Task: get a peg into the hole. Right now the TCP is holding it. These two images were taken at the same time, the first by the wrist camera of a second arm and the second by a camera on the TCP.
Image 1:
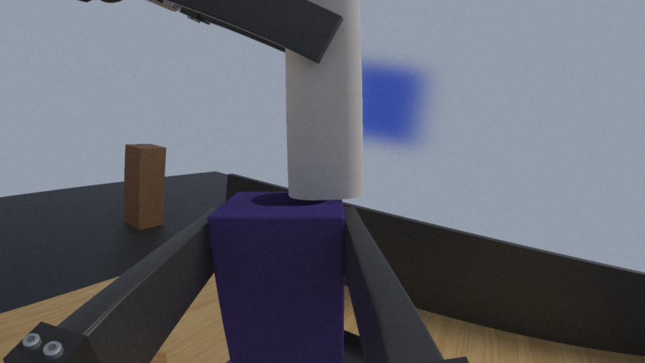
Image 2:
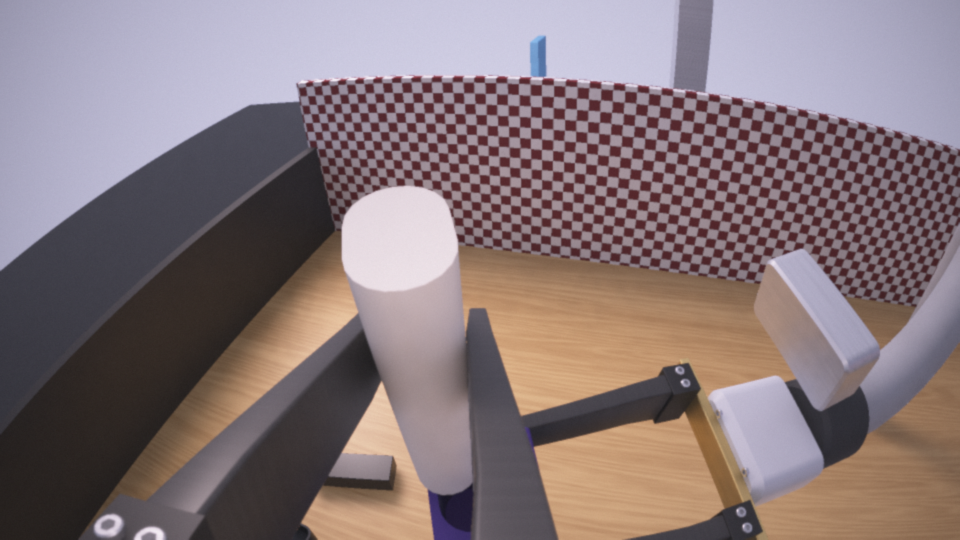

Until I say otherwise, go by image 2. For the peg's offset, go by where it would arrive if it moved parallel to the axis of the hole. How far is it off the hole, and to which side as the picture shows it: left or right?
7.9 mm to the left
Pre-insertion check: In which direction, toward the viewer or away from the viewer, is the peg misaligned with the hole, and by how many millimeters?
Away from the viewer, 17.3 mm
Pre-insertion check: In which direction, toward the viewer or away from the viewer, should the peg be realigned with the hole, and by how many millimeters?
Toward the viewer, 17.3 mm
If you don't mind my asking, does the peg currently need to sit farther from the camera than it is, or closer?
closer
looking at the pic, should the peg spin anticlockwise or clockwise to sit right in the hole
clockwise
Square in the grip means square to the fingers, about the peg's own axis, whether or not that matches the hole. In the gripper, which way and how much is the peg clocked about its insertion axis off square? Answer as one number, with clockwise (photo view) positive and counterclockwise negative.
-12.9°
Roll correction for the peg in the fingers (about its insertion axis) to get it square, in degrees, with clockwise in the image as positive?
12.9°
